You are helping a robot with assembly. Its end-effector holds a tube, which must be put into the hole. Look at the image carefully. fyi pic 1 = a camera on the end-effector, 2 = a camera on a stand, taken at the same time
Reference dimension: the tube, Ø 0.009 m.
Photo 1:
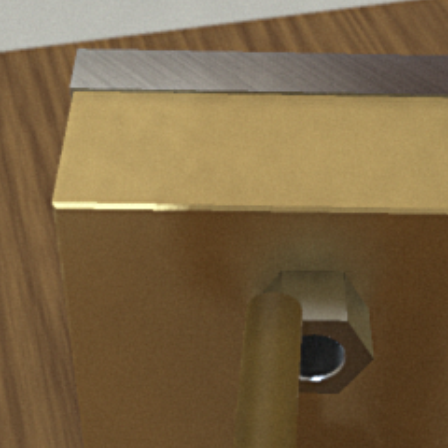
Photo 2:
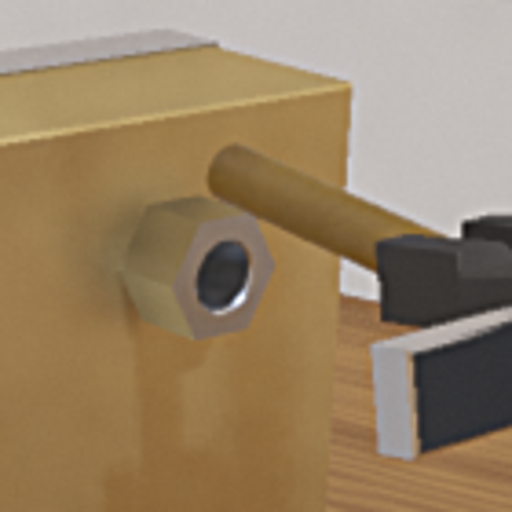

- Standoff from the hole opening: 8.0 mm
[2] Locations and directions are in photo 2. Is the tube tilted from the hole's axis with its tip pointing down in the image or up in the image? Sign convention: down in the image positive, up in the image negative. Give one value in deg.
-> -5
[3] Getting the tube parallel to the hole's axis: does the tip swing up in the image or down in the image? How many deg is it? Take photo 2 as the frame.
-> Down, 5°
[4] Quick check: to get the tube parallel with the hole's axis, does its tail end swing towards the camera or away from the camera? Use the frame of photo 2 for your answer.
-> Away
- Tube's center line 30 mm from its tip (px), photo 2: x=363, y=233
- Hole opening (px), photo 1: x=312, y=357
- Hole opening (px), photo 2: x=224, y=276
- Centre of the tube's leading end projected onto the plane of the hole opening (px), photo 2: x=194, y=161
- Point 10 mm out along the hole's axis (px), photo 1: x=314, y=401
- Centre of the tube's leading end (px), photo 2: x=230, y=172
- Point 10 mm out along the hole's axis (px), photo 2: x=269, y=292
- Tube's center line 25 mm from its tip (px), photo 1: x=264, y=440
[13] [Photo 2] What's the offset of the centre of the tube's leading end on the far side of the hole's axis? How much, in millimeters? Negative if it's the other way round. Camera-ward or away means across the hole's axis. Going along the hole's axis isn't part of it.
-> -14.2
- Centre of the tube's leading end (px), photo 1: x=274, y=311
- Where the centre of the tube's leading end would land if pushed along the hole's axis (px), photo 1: x=273, y=276
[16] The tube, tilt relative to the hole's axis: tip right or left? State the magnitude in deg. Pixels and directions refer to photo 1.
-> Right, 4°
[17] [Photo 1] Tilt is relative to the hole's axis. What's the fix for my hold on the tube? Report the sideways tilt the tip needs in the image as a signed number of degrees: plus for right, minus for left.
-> -4°
